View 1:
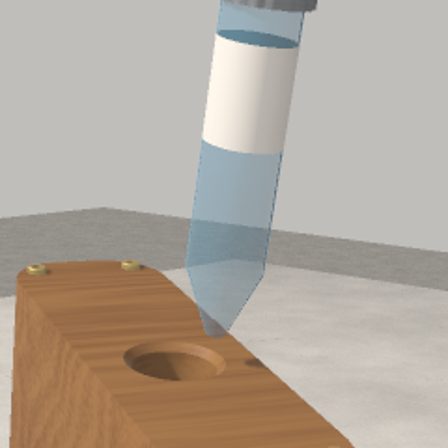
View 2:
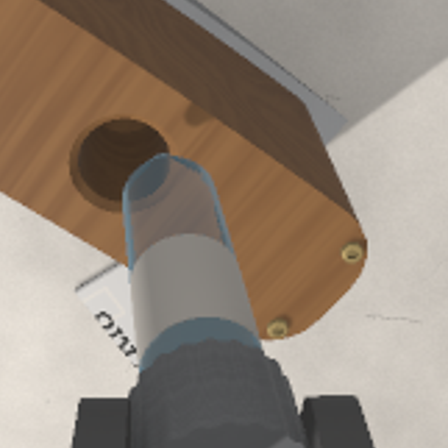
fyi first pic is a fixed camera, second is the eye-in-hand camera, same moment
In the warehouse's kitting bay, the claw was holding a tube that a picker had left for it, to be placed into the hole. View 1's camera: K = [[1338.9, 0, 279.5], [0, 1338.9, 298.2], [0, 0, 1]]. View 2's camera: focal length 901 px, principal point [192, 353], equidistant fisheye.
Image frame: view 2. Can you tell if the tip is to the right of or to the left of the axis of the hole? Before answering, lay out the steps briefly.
Tip at [162, 163], hole at [124, 164]
Gap along the axis ≈ 6.0 mm
Pushed straight in, it lands at [161, 148]
Its miss has a component of 37.5 px to the right
Scale that way ≈ 5.99 px/mm
Offset = 37.5 / 5.99 = 6.3 mm
Answer: Right

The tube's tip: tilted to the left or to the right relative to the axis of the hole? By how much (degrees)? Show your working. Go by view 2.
Tip at [162, 163]
50 mm back along its center line: [198, 349]
If it were straight, that would be at [177, 352]
The difference has a component of 21.1 px to the right
At about 8.76 px/mm, that's 21.1 / 8.76 = 2.4 mm
Its rear end leans asin(2.4 / 50) = 3° that way, so its tip points to the left
Answer: Left, 3 degrees

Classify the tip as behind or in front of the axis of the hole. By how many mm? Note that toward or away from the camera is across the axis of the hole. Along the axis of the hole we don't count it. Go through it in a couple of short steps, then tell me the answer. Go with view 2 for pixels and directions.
View 2: tip at [162, 163], hole at [124, 164]
View 1: tip at [215, 333], hole at [174, 360]
Let g be the gap along the axis, d the offset away from view 2's camera, and s the offset to the right in view 2
s ≈ 6.3 mm
In view 2 it looks -0.3 mm out along the axis: 0.43 g + 0.9 d - 0.04 s = -0.3
In view 1 it looks 5.4 mm out along the axis: 0.93 g - 0.33 d - 0.18 s = 5.4
Solving: g = 6.0 mm, d = -2.9 mm
Answer: In front, 2.9 mm
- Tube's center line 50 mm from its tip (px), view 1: [255, 60]
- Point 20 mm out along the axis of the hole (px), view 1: [183, 256]
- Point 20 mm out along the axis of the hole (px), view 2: [123, 222]
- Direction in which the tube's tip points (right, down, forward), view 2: [-0.11, -0.60, 0.79]
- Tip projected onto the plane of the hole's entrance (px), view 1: [212, 364]
